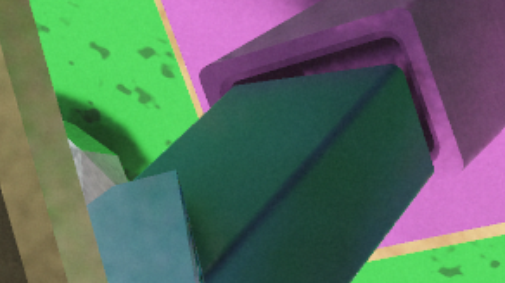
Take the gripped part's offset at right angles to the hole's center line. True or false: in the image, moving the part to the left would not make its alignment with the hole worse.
True
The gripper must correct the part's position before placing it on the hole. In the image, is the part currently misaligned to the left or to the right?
To the right
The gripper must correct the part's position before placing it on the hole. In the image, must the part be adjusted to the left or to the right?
To the left
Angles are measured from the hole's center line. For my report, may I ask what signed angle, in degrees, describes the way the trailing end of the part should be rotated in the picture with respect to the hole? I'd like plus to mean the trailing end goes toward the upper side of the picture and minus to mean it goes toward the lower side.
+10°
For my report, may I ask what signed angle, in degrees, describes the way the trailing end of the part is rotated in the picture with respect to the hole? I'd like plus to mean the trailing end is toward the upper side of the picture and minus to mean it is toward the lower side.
-10°
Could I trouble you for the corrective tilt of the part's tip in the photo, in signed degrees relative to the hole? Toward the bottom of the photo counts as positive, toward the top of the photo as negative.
+10°
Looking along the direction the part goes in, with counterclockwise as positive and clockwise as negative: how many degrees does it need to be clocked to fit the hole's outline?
6°
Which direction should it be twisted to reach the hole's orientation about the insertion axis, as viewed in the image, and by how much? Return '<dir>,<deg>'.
counterclockwise,6
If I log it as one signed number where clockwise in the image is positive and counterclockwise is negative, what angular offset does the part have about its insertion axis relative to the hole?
6°
